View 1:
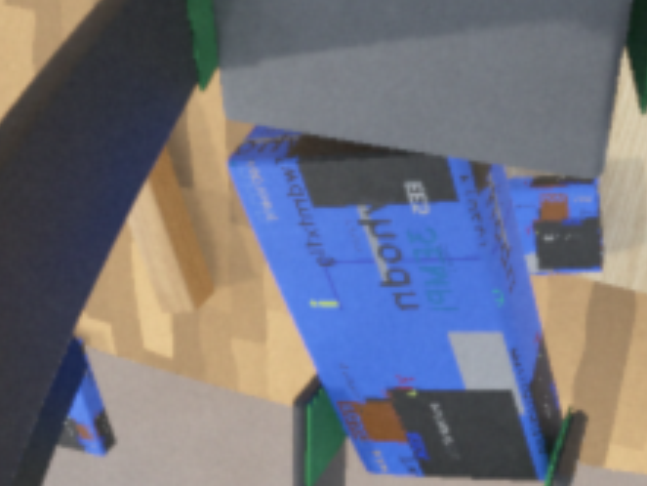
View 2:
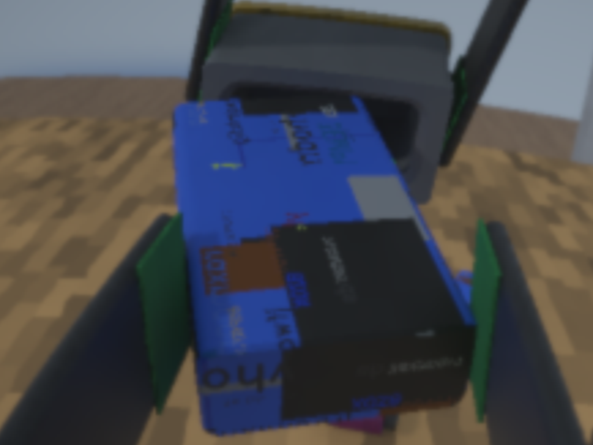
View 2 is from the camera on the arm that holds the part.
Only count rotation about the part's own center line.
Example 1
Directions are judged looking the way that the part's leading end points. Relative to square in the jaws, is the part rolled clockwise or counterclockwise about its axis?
clockwise
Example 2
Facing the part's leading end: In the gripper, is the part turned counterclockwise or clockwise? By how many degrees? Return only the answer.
5 degrees counterclockwise
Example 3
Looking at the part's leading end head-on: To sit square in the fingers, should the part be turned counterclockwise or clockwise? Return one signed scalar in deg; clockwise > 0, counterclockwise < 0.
5
